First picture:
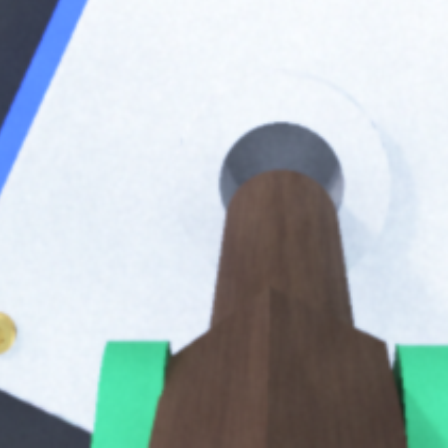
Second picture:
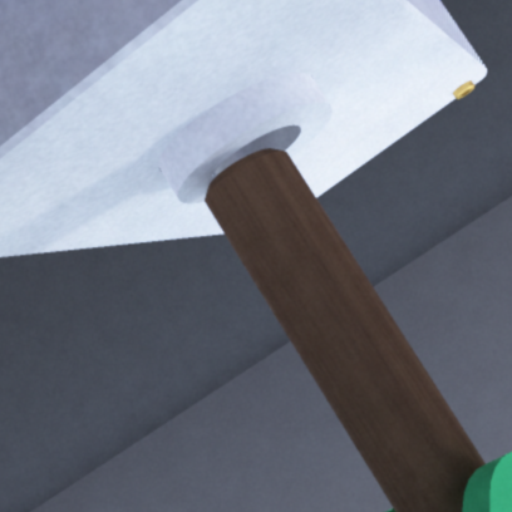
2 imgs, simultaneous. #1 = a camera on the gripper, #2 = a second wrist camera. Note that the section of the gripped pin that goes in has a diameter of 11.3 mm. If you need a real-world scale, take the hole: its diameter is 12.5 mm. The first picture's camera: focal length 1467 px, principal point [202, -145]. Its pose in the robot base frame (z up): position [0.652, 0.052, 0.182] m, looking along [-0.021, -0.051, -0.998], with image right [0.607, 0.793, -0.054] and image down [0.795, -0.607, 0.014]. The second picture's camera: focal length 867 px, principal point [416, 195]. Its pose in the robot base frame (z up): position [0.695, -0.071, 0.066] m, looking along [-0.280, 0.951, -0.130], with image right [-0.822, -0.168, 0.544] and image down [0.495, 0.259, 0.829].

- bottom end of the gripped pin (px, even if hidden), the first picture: [281, 224]
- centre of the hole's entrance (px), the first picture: [281, 184]
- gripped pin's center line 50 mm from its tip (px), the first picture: [282, 430]
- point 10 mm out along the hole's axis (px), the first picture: [281, 210]
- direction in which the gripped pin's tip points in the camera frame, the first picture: [0.05, -0.01, 1.00]
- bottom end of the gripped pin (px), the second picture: [242, 169]
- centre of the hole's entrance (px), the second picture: [257, 154]
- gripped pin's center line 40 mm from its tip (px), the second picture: [425, 463]
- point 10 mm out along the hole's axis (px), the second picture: [300, 223]
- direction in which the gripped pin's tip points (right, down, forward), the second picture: [-0.54, -0.83, 0.13]
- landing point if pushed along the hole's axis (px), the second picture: [236, 160]
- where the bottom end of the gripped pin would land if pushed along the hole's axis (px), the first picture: [281, 220]
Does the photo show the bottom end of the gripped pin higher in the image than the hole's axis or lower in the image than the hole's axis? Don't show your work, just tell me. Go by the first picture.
lower
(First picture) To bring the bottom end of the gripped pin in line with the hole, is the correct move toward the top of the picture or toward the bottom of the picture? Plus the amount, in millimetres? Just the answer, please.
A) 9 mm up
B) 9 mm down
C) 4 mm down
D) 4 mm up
D
